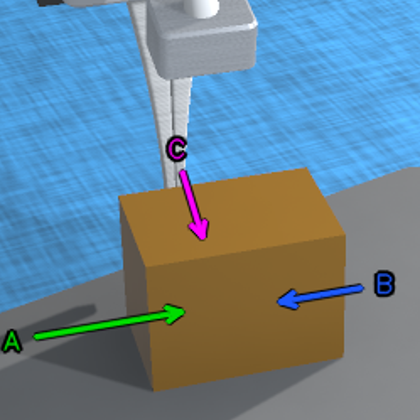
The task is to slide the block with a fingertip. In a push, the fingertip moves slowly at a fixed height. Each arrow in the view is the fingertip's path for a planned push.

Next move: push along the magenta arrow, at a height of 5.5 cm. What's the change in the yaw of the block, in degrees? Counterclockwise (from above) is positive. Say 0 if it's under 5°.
16
